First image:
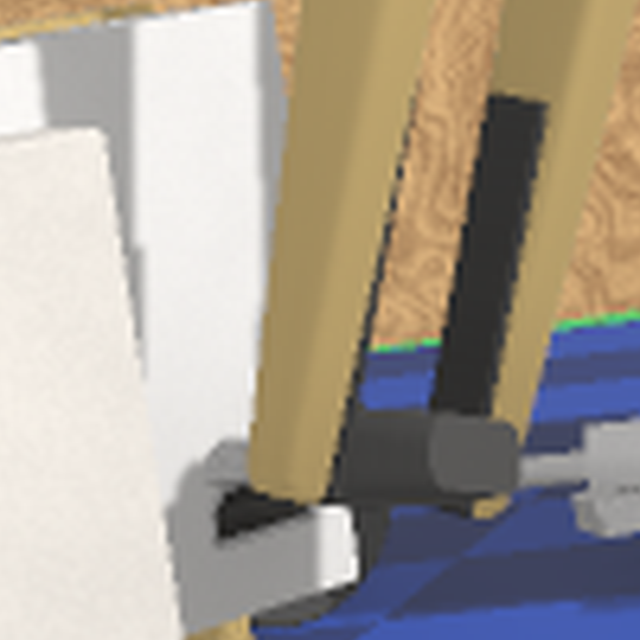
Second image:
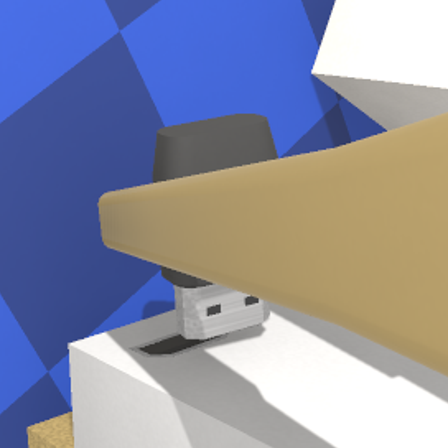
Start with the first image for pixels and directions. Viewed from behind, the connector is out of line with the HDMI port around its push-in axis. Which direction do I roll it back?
Counterclockwise

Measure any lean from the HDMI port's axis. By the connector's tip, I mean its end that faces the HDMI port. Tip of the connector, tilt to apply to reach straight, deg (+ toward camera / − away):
-4°

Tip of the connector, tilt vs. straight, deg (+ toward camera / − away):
4°

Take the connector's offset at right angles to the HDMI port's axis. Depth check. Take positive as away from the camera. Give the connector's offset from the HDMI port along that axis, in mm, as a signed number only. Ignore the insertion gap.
-4.6

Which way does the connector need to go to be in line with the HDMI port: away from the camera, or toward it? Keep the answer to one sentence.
It needs to go away from the camera.

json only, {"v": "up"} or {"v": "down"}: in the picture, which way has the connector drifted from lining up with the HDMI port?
{"v": "up"}

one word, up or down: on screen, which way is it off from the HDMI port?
up

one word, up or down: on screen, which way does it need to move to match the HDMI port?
down
